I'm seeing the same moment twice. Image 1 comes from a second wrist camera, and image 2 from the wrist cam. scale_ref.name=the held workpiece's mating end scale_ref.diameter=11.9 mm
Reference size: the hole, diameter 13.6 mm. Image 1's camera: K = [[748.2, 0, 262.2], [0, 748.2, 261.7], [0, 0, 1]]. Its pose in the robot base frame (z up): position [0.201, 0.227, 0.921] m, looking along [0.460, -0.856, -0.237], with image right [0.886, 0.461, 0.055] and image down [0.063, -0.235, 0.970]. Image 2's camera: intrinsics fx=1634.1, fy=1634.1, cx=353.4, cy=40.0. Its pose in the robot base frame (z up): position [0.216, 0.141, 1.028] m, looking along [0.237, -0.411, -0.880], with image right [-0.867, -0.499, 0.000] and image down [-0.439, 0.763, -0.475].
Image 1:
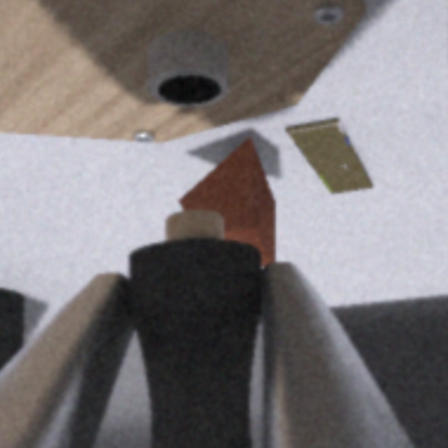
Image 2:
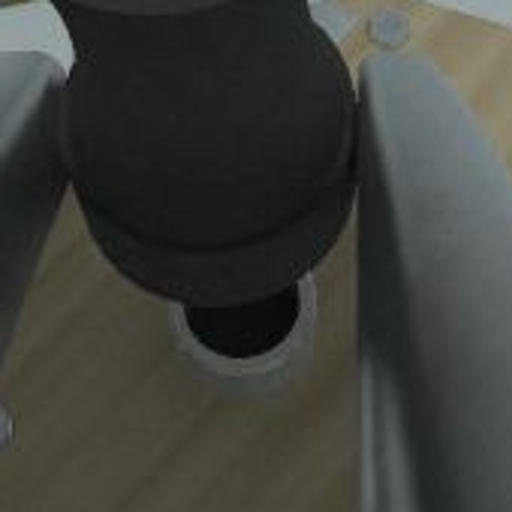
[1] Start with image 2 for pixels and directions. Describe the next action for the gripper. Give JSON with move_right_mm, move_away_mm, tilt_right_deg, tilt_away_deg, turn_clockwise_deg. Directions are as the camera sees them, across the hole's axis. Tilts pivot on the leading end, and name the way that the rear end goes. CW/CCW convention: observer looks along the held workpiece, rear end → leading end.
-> {"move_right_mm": 0.0, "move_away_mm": 0.1, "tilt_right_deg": 0, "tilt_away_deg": 0, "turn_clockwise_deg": 0}
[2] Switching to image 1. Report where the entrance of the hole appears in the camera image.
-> (189, 90)
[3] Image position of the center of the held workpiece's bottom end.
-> (194, 218)
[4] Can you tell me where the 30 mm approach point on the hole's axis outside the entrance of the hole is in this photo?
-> (194, 225)
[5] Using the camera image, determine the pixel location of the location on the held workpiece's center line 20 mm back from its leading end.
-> (197, 315)
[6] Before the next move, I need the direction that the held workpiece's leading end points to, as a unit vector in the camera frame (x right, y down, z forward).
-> [-0.05, -0.97, 0.24]
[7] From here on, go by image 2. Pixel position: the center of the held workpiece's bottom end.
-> (224, 206)
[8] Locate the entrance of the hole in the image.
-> (241, 301)
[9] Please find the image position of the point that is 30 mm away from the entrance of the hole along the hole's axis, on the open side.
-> (223, 200)
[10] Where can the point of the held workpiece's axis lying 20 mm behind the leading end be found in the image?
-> (208, 120)
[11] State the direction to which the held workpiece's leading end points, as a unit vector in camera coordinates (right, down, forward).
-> [0.00, 0.47, 0.88]
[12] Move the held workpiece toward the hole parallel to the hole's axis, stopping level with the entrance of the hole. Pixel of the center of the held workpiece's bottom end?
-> (241, 302)
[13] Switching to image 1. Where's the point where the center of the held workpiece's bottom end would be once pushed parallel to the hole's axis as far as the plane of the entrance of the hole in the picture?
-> (189, 90)
